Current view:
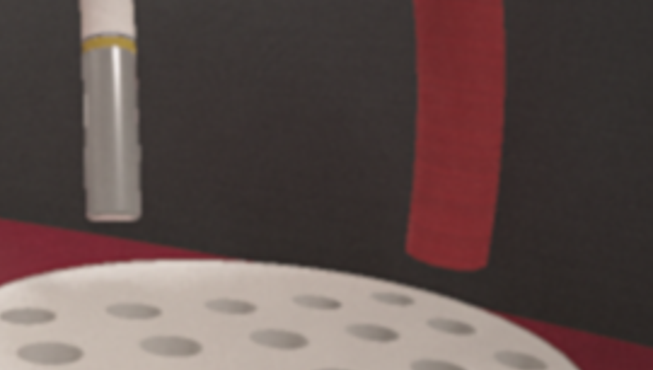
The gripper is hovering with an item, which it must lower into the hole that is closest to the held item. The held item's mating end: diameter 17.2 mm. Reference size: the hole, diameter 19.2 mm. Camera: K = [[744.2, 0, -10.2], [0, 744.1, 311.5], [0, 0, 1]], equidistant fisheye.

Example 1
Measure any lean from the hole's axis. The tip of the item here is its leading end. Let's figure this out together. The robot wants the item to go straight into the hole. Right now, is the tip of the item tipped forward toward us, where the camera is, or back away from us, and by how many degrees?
Forward toward us, 16 degrees.
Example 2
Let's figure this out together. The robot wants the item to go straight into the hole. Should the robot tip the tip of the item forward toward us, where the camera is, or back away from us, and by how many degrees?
Back away from us, 16 degrees.
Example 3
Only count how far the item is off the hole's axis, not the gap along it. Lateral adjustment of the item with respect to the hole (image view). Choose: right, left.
Right
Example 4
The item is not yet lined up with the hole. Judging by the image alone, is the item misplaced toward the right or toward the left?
Toward the left
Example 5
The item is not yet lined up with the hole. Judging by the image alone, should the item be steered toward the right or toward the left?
Toward the right
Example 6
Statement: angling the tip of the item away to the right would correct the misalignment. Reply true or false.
false
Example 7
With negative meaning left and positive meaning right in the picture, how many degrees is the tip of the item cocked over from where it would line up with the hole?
3°
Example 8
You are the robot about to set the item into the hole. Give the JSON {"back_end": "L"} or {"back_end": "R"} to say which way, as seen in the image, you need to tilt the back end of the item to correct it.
{"back_end": "R"}
